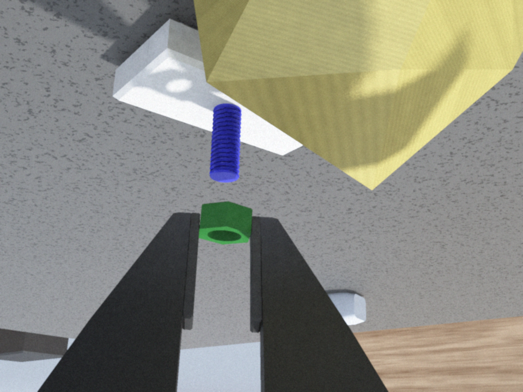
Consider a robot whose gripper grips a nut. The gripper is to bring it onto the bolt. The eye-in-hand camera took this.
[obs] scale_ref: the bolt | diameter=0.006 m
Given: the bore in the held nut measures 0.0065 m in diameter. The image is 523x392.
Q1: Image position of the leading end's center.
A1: (226, 210)

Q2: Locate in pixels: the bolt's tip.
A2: (224, 177)

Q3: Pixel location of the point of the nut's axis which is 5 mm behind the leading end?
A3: (224, 235)

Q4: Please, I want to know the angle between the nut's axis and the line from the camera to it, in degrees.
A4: 69.5°

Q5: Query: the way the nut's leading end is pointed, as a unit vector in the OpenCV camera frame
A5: [0.06, -0.93, 0.37]

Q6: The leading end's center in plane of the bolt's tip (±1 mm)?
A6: no

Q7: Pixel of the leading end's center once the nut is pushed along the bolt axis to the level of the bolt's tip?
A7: (227, 177)

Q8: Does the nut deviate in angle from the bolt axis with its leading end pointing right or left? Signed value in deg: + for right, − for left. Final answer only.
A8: 1.7

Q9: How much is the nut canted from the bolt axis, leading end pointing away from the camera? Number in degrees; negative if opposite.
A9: 1.6

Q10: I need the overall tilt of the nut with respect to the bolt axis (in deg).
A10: 2.4°
